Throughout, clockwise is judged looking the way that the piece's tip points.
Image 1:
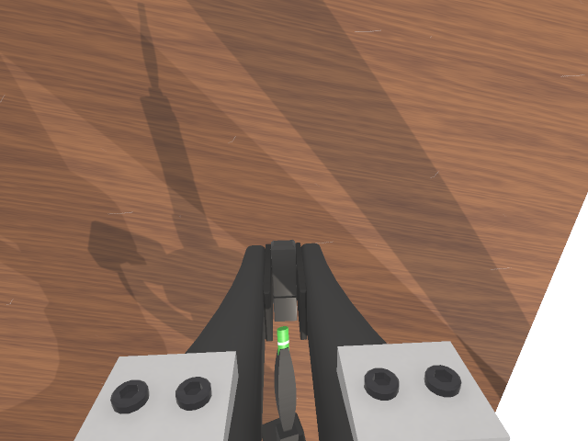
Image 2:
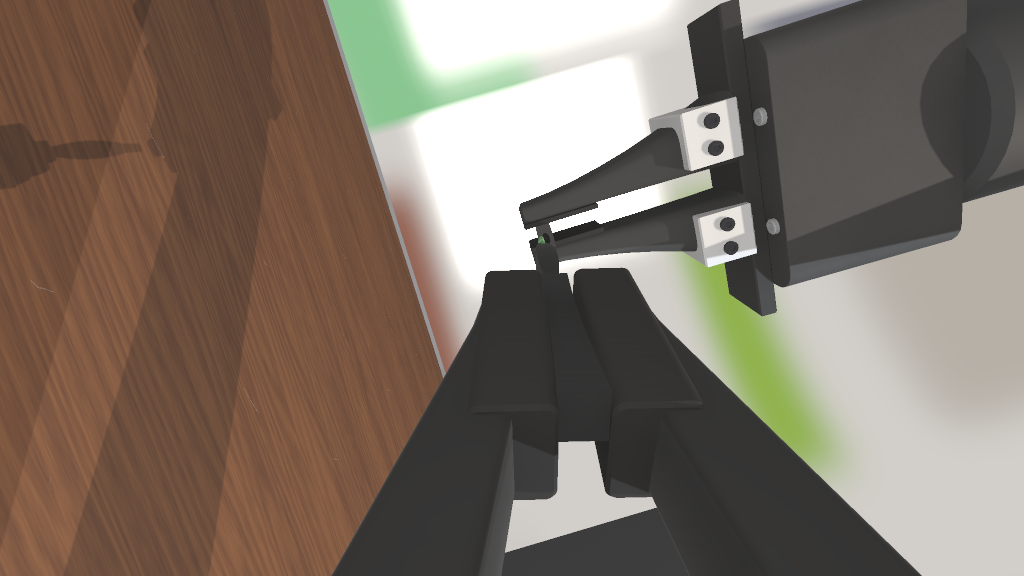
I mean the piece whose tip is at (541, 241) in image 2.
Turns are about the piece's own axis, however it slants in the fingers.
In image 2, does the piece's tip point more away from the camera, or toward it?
Away
